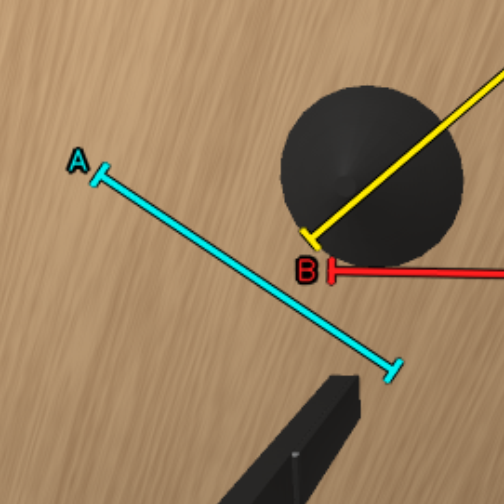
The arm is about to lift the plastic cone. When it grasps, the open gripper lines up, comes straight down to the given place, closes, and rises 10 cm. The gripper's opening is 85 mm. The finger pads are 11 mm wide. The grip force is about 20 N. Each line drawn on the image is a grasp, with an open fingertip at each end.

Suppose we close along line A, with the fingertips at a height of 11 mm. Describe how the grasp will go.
The fingers miss it, and close on air.
